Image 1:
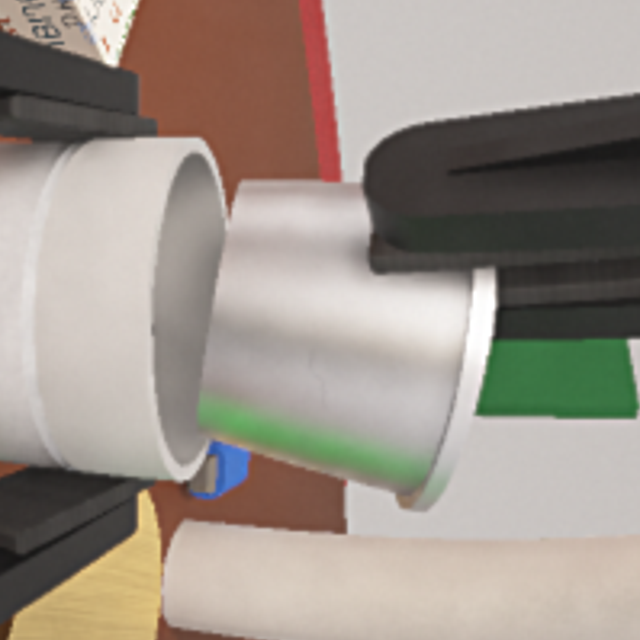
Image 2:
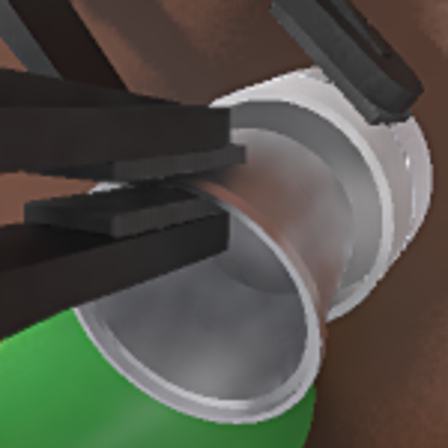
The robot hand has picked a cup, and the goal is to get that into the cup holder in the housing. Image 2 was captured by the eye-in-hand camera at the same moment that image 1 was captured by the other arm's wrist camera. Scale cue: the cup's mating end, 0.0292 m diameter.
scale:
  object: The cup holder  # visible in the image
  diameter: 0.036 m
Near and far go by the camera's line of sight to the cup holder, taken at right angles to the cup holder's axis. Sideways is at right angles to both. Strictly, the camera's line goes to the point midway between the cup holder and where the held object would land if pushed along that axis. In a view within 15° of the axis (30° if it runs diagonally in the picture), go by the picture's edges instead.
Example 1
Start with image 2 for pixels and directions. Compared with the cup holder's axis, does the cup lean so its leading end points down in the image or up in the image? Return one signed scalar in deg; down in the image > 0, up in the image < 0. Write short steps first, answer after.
Leading end at (264, 216)
20 mm back along its center line: (202, 286)
If it were straight, that would be at (201, 260)
The difference has a component of 21.9 px down in the image
At about 7.51 px/mm, that's 21.9 / 7.51 = 2.9 mm
Its back end leans asin(2.9 / 20) = 8° that way, so its leading end points up in the image
Answer: -8

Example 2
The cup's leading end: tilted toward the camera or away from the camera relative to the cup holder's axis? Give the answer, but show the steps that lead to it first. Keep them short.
Leading end at (264, 216)
20 mm back along its center line: (202, 286)
If it were straight, that would be at (201, 260)
The difference has a component of 15.3 px away from the camera
At about 6.03 px/mm, that's 15.3 / 6.03 = 2.5 mm
Its back end leans asin(2.5 / 20) = 7° that way, so its leading end points toward the camera
Answer: Toward

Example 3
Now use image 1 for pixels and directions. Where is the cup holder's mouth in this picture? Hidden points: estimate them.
(197, 309)

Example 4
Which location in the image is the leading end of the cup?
(222, 307)

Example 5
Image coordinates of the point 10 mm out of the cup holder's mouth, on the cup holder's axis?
(284, 311)

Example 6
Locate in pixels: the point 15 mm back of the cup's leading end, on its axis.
(353, 329)

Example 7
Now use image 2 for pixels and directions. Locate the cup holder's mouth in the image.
(272, 212)

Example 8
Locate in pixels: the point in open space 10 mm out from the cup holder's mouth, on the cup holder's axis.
(244, 232)

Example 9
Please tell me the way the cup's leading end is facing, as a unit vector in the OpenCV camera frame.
[0.47, -0.34, 0.81]

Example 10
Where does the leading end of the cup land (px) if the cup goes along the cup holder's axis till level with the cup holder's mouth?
(272, 211)

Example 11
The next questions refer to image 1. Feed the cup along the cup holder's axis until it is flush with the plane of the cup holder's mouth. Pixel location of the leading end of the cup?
(197, 307)

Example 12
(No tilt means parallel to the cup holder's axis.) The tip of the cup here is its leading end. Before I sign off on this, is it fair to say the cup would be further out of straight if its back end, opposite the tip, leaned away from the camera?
Yes

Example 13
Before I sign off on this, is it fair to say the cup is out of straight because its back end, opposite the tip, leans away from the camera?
Yes
